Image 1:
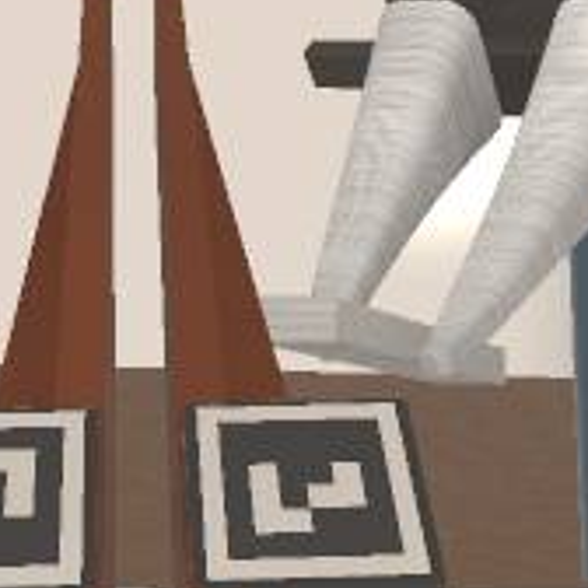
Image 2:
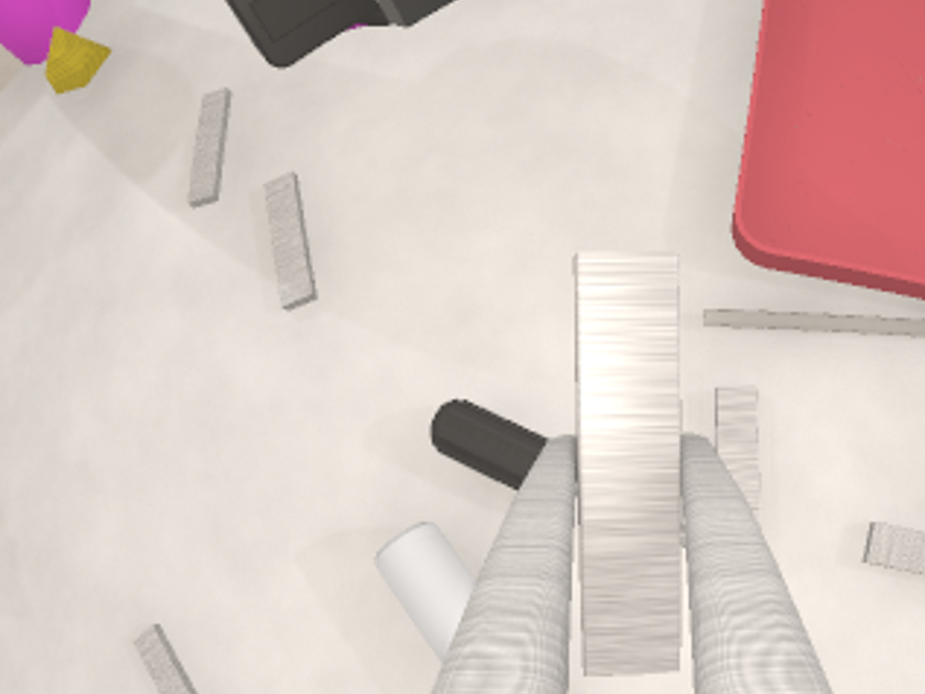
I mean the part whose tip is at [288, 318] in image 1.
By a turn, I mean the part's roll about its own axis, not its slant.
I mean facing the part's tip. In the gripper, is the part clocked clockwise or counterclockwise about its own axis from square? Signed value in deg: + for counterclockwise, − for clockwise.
6
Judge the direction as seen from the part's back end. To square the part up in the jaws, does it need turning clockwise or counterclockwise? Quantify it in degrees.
6° counterclockwise
